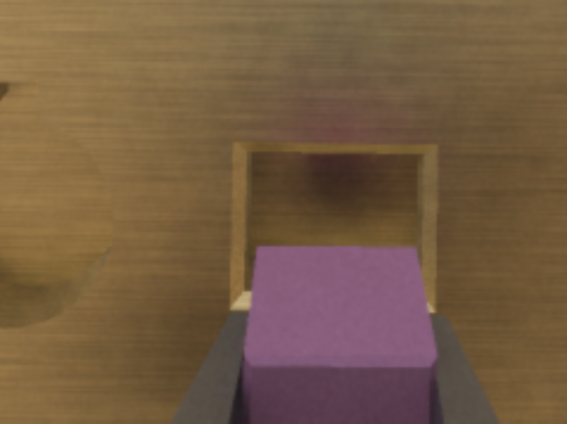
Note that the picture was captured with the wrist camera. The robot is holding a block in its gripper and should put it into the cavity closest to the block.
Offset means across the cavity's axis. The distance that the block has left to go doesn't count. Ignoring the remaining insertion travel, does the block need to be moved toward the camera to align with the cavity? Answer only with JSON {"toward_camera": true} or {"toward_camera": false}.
{"toward_camera": true}
